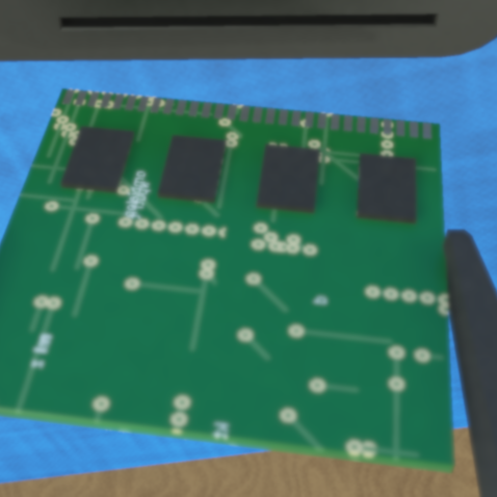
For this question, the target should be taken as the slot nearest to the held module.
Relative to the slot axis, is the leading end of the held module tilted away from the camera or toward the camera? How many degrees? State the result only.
Away, 7 deg
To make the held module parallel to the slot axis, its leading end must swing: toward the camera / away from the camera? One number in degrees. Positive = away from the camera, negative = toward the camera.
-7
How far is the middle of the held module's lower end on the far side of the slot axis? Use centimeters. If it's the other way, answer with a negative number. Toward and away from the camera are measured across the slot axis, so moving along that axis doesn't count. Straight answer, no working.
+0.7
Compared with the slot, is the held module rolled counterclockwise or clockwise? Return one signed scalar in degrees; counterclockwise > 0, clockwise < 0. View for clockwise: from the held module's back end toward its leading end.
-1
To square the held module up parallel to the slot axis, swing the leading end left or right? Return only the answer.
Left
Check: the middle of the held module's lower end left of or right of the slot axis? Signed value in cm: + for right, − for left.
-0.1
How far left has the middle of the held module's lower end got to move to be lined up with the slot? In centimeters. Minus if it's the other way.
-0.1
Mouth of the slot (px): (248, 22)
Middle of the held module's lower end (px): (247, 108)
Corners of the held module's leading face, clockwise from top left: (68, 88), (433, 122), (432, 130), (69, 95)
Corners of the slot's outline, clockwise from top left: (63, 18), (433, 15), (431, 25), (64, 29)
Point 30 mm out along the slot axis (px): (253, 162)
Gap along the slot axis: 1.3 cm
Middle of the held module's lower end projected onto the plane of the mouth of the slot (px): (245, 52)
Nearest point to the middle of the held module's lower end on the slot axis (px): (250, 78)
